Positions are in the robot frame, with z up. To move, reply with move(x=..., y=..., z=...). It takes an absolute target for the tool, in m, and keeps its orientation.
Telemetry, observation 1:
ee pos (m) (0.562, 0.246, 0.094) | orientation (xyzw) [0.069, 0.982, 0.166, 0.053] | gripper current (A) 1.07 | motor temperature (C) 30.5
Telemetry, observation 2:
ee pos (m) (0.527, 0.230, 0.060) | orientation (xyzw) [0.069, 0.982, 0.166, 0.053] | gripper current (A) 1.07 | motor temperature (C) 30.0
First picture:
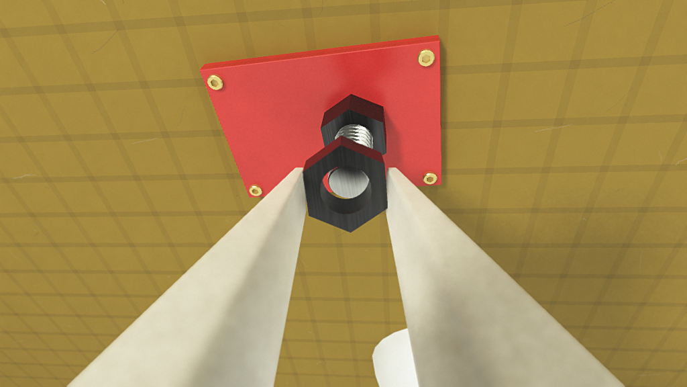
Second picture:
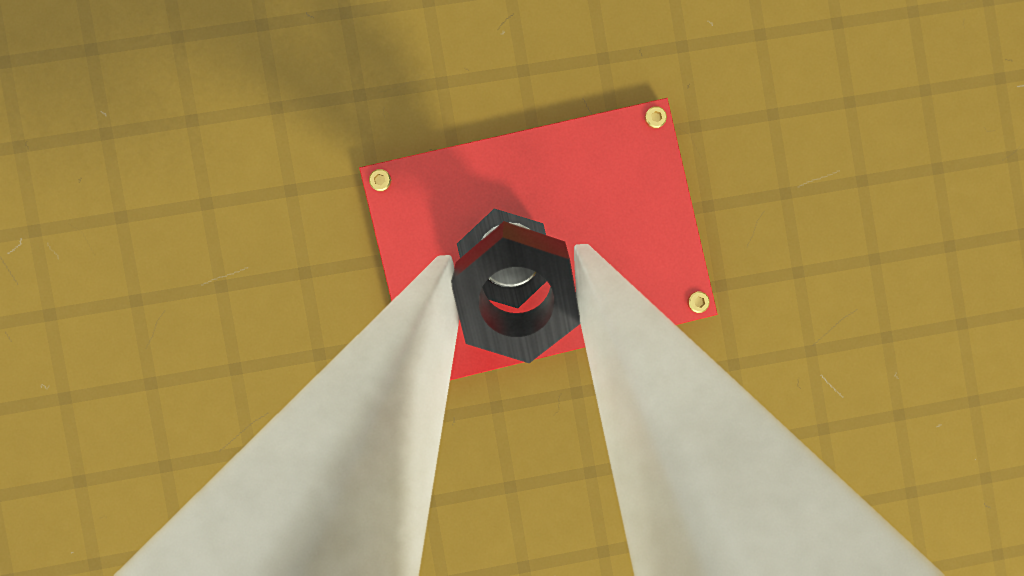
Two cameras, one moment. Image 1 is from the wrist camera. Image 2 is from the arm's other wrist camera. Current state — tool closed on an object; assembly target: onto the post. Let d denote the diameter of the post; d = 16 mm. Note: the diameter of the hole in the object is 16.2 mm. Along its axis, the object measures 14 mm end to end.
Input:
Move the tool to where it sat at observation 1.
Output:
move(x=0.562, y=0.246, z=0.094)
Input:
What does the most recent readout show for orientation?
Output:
[0.069, 0.982, 0.166, 0.053]
